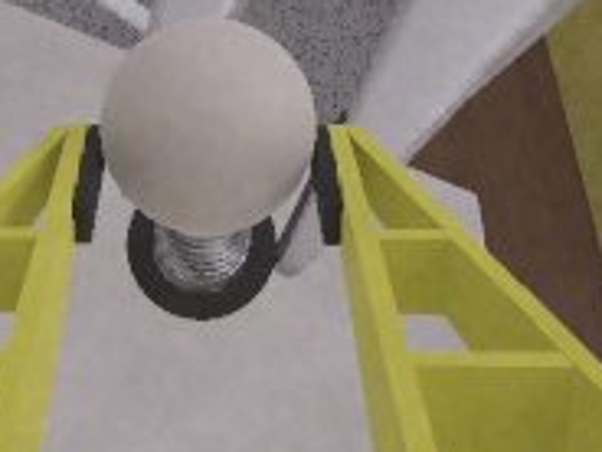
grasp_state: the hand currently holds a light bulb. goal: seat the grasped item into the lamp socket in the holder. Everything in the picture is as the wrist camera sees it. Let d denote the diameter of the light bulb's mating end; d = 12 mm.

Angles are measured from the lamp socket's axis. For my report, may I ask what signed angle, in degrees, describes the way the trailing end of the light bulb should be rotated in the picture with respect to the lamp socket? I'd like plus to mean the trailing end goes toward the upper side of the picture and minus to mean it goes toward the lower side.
-28.7°

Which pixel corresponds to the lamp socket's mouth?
[201, 244]

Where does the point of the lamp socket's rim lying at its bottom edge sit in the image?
[201, 293]

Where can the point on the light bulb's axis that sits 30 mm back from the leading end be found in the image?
[208, 107]

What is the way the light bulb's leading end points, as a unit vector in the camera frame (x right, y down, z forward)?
[-0.02, 0.55, 0.83]

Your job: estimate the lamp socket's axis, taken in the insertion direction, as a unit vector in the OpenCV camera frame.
[-0.01, 0.09, 1.00]

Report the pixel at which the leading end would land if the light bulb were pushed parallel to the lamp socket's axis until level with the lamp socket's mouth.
[201, 243]
